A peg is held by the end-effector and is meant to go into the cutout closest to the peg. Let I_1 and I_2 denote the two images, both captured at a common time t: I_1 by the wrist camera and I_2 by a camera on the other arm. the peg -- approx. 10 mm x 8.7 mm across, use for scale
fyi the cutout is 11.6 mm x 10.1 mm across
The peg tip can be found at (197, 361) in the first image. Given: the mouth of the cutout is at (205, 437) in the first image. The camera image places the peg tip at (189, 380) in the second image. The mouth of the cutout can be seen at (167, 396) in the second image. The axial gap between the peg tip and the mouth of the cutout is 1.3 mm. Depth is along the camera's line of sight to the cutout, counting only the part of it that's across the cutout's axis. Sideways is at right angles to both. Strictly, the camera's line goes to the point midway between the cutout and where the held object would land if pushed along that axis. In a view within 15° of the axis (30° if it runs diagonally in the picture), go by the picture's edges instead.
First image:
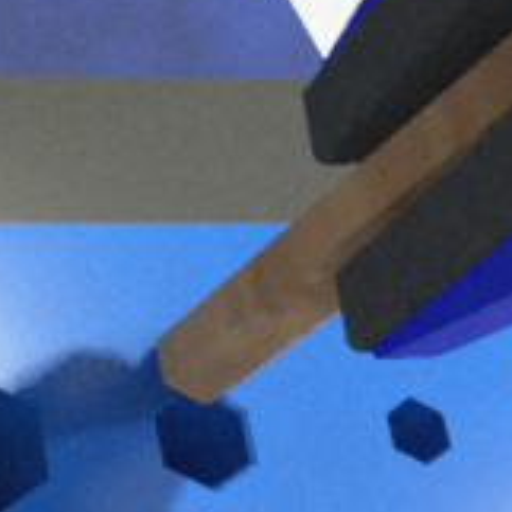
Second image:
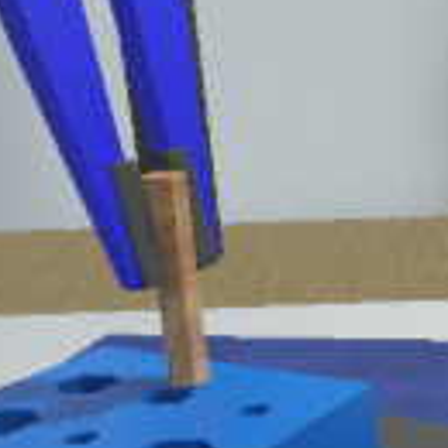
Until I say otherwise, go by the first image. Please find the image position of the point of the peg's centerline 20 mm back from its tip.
(328, 258)
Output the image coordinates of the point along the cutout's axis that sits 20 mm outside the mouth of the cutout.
(338, 346)
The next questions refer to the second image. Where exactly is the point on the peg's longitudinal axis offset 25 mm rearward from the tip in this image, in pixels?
(177, 282)
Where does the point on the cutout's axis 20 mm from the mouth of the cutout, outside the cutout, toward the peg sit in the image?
(157, 316)
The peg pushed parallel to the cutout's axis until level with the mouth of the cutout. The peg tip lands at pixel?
(190, 385)
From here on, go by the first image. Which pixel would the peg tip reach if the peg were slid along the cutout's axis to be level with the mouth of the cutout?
(190, 367)
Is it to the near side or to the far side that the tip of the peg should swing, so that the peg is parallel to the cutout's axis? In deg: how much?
0 degrees
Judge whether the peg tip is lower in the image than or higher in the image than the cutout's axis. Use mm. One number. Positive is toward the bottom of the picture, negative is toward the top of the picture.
-6.9
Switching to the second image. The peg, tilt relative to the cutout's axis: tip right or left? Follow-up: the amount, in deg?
0 degrees
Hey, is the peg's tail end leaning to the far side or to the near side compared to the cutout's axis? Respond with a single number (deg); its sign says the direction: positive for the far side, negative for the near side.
0
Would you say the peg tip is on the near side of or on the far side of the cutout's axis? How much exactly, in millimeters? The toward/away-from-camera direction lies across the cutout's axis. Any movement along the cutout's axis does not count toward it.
5.9 mm to the far side
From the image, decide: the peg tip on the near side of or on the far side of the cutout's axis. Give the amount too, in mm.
5.9 mm to the far side
